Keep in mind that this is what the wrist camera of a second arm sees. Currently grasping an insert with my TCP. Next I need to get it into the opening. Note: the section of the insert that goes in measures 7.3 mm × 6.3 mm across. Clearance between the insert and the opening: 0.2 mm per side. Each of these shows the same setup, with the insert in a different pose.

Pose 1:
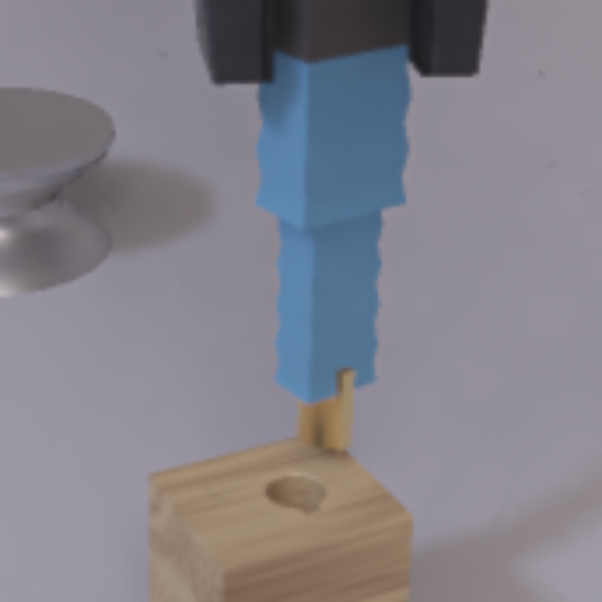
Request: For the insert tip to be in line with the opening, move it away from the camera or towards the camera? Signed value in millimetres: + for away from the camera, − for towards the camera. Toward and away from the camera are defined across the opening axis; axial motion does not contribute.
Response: -7
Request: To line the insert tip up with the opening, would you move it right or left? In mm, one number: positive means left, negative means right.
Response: 3
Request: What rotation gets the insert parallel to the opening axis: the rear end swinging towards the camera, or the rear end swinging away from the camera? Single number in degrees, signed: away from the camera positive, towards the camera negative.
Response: -1
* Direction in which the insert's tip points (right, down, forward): [-0.03, 0.95, 0.30]

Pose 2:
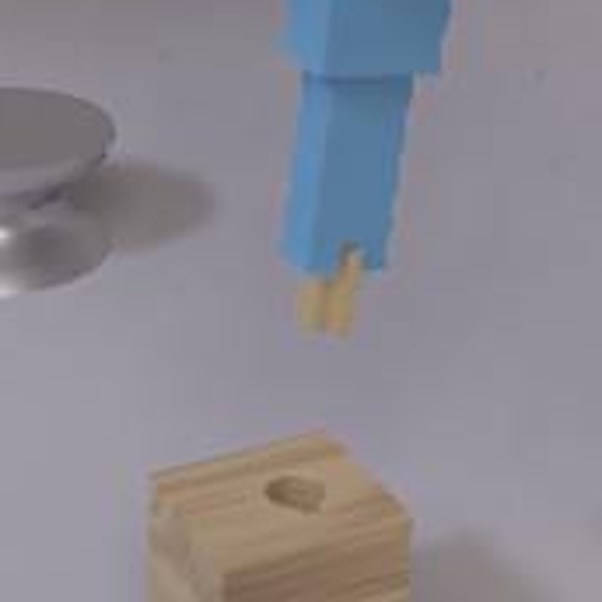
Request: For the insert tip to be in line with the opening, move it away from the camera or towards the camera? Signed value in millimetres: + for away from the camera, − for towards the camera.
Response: 2
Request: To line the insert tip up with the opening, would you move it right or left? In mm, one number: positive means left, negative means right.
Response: 2
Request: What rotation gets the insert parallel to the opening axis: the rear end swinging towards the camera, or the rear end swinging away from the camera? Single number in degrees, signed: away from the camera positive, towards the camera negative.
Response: -3
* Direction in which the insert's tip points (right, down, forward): [-0.13, 0.95, 0.28]

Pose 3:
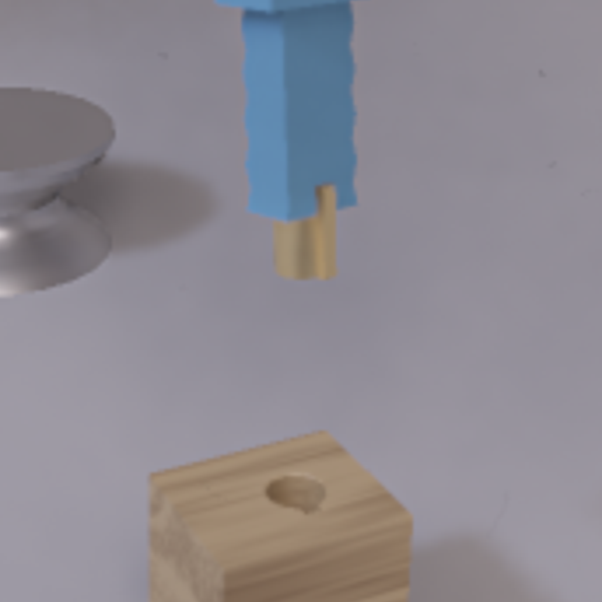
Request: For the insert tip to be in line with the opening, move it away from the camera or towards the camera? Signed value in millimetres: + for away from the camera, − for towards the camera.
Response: 3
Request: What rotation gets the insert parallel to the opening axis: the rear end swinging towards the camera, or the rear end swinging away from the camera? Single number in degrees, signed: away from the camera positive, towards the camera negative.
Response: -8
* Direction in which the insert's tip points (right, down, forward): [0.02, 0.98, 0.18]

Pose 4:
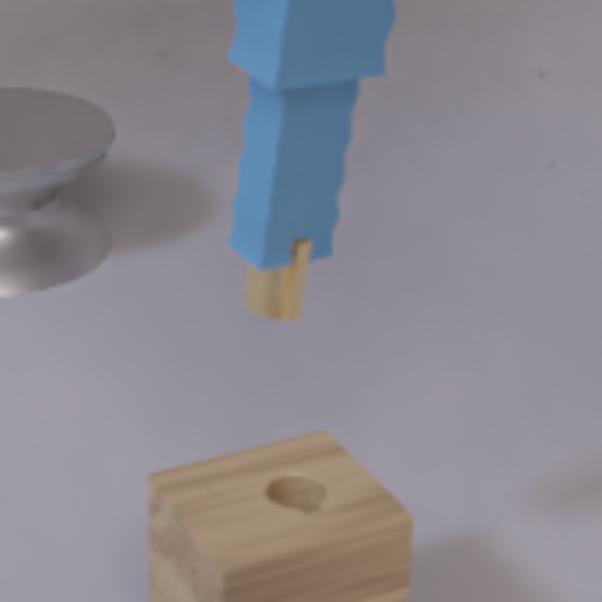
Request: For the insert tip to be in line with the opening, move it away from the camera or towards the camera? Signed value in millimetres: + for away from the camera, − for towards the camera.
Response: -5
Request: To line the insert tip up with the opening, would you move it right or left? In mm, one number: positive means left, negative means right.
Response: -3
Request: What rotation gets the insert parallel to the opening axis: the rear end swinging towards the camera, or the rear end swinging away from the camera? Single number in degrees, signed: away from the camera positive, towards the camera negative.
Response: 3
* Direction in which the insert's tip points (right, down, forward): [-0.14, 0.92, 0.38]

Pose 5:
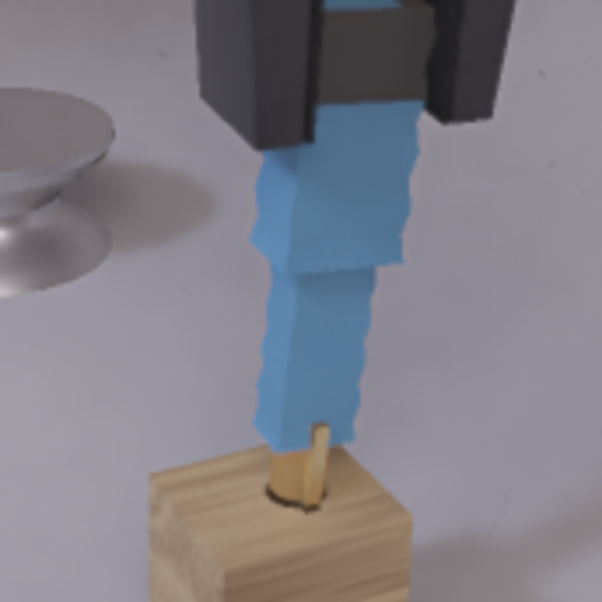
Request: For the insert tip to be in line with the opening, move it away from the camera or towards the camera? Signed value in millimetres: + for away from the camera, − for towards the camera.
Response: 0
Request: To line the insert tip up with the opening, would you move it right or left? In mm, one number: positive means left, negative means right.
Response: 0
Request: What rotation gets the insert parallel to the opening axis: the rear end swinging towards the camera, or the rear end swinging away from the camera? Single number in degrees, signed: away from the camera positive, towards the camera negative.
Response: -1
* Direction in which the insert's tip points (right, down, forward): [-0.12, 0.95, 0.30]

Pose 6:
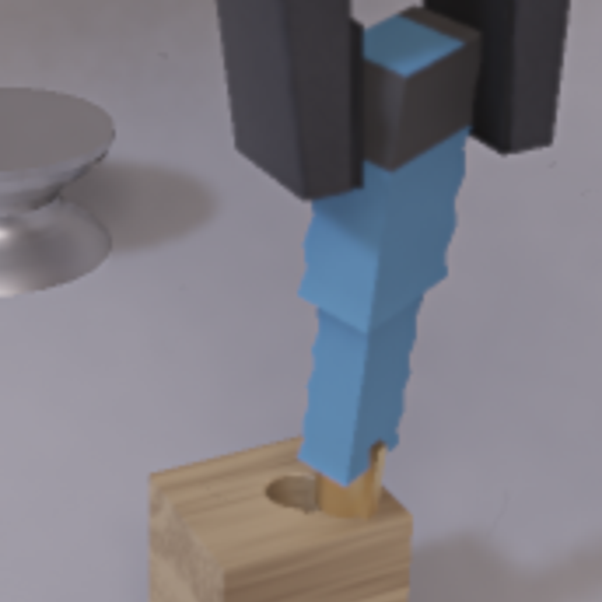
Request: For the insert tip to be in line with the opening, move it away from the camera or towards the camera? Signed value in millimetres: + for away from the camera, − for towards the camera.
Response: 3
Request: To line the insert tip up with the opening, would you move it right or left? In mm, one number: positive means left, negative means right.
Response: 5
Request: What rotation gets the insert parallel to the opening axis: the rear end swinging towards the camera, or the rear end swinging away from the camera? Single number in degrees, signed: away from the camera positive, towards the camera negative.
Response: 9
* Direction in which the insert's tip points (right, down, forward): [-0.11, 0.88, 0.46]

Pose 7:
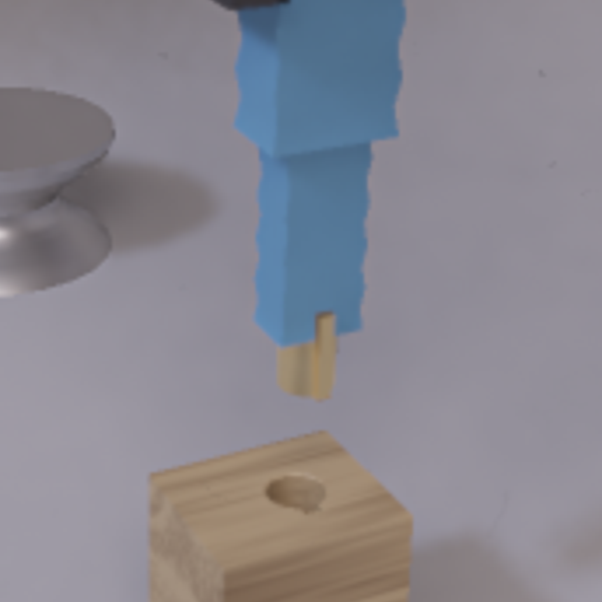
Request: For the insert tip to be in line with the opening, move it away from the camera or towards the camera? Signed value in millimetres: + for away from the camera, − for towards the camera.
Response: 4
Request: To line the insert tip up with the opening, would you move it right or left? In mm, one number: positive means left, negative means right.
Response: 1
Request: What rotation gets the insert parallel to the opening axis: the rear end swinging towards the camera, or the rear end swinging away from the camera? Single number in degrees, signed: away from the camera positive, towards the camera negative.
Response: 1
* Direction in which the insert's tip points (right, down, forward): [-0.04, 0.94, 0.34]

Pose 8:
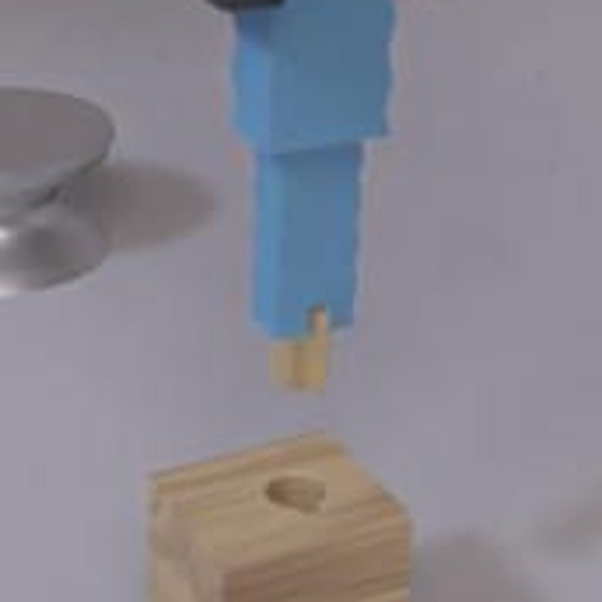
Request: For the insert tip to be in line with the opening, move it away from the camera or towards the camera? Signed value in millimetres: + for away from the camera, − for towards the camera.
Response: 0
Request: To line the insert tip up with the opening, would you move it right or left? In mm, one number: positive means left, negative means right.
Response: 0
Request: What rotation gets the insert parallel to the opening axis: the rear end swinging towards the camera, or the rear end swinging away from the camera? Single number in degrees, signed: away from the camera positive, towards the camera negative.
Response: 0
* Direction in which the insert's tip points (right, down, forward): [-0.04, 0.95, 0.32]
